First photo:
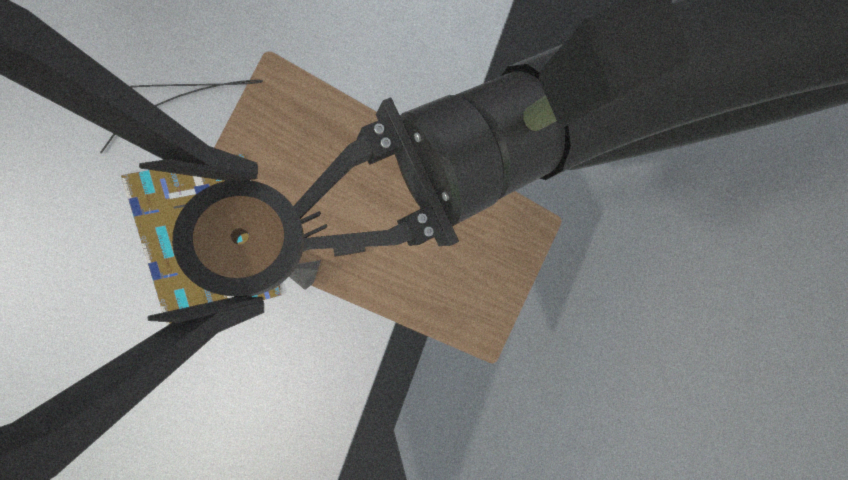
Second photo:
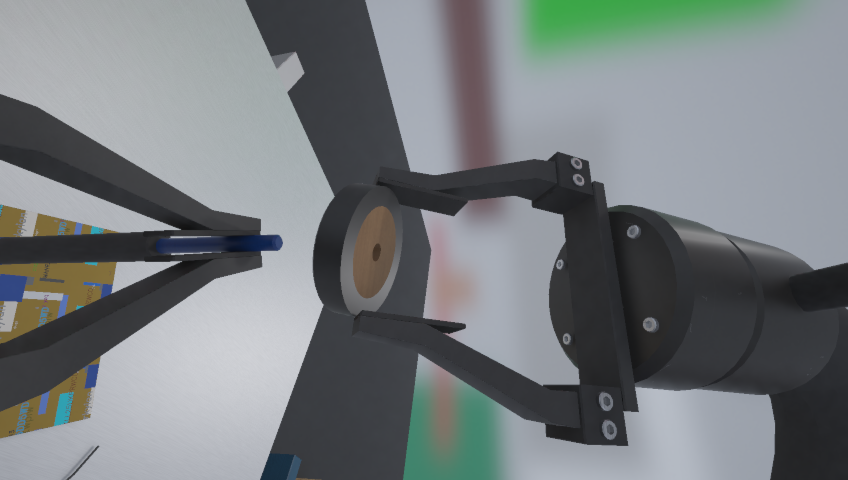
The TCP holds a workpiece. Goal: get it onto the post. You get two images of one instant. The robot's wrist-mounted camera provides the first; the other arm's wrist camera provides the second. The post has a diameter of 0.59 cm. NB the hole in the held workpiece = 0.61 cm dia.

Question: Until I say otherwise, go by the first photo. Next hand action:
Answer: Tilt the workpiece's tail end 12° down in the image, pivoting on its leading end. Move the workpiece 0.003 m down in the image. Then push it straight on.
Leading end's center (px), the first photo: x=246, y=241
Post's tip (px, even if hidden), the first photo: x=262, y=245
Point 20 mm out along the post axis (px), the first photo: x=251, y=247
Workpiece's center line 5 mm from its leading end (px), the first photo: x=242, y=238
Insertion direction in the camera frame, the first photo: [-0.22, -0.01, 0.98]
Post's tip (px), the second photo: x=279, y=242
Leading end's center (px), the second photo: x=350, y=247
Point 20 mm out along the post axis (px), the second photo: x=330, y=240
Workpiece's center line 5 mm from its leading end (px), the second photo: x=363, y=250
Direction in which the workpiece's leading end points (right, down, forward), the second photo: [-0.94, -0.15, 0.31]
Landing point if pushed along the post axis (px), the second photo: x=277, y=249
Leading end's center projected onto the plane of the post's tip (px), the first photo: x=261, y=240
